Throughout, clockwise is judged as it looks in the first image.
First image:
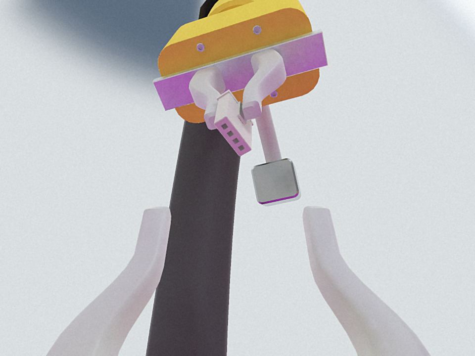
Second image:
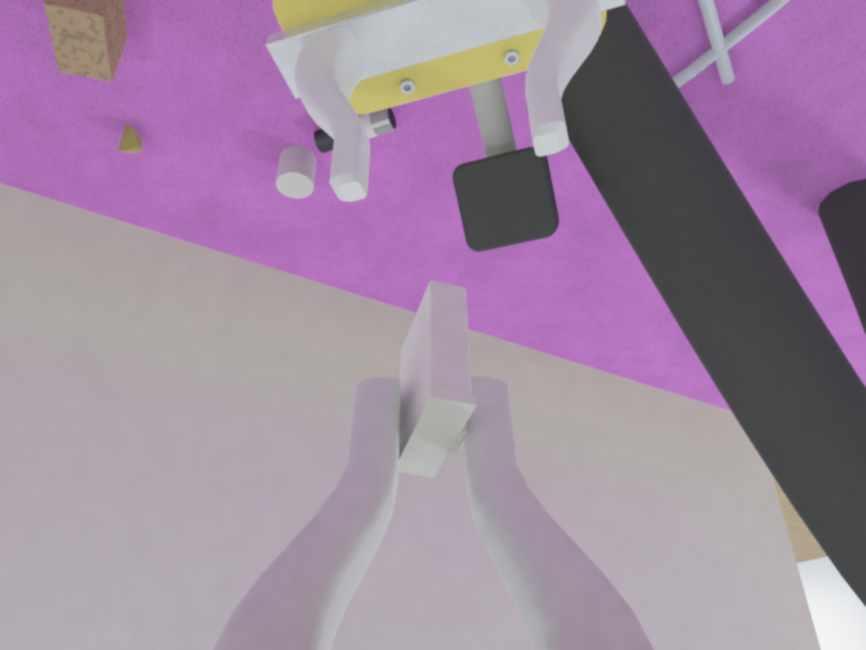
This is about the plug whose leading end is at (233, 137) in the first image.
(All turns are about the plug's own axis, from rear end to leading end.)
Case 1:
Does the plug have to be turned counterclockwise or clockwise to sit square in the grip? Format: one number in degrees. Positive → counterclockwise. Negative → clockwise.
-18
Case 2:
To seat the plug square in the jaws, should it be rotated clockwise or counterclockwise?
Clockwise
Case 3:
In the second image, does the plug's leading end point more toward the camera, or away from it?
Away
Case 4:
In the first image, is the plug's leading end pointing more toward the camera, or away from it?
Toward
